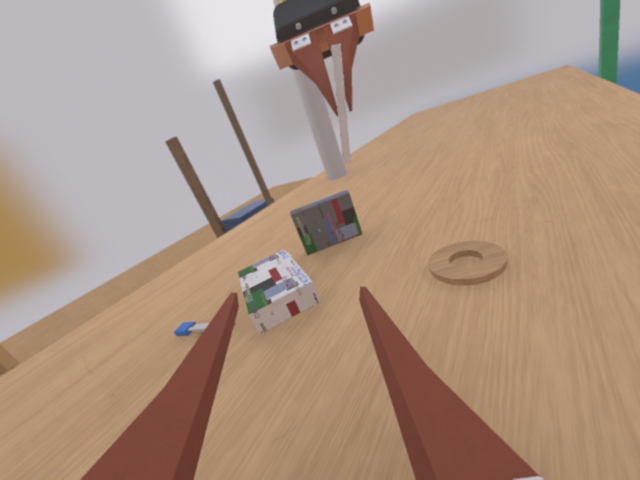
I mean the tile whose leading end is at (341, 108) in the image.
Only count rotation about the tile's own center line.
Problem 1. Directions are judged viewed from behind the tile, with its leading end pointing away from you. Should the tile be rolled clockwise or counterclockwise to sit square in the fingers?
clockwise
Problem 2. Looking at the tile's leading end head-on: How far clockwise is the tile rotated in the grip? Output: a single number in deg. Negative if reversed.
12
